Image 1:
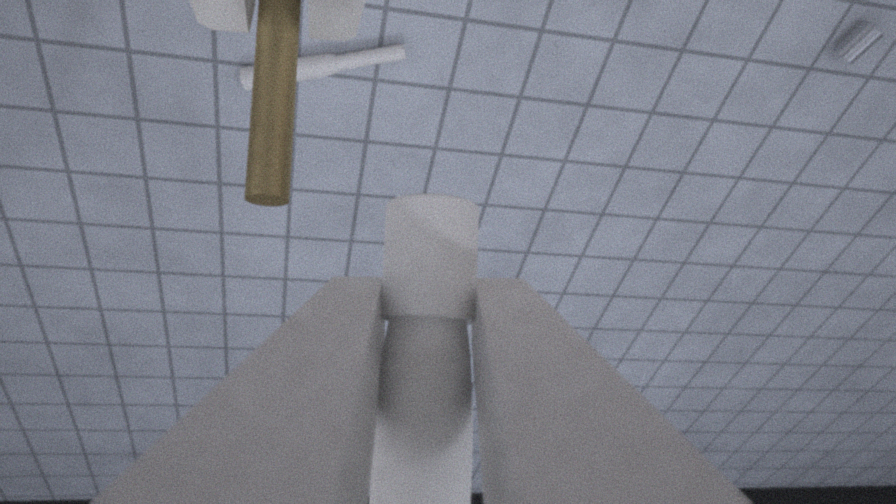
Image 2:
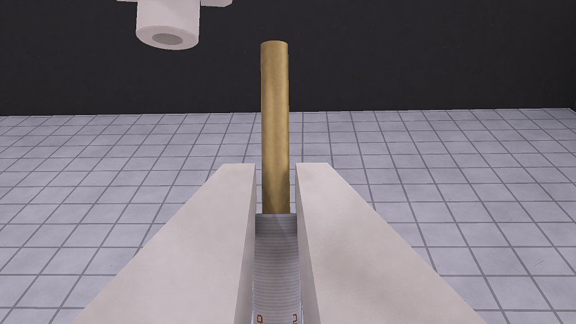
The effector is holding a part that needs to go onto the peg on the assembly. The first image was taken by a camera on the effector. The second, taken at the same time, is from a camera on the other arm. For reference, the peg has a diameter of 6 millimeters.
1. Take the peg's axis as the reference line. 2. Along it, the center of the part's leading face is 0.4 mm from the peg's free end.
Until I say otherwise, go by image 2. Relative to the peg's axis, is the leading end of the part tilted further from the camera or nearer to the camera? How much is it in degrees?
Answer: 1° nearer
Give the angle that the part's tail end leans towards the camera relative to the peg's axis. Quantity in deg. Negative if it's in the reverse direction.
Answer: -1
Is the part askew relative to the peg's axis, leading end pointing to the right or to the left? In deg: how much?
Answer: 2° left
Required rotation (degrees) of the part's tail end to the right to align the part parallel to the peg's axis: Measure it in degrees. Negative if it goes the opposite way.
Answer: -2
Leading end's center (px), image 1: (432, 205)
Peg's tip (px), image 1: (266, 200)
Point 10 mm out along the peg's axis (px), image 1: (262, 272)
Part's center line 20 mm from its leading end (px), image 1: (426, 352)
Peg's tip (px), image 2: (274, 45)
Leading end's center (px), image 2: (167, 39)
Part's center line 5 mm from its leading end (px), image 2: (168, 16)
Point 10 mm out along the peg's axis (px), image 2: (273, 1)
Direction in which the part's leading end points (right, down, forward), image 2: [-0.01, 0.99, -0.11]
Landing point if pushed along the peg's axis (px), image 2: (167, 41)
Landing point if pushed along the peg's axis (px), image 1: (432, 203)
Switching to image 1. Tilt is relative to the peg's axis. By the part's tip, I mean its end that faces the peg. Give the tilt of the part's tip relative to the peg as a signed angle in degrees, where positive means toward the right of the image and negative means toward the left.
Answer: +2°
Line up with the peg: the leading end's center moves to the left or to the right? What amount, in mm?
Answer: 23 mm left
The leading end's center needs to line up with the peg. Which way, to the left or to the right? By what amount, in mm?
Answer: 23 mm left
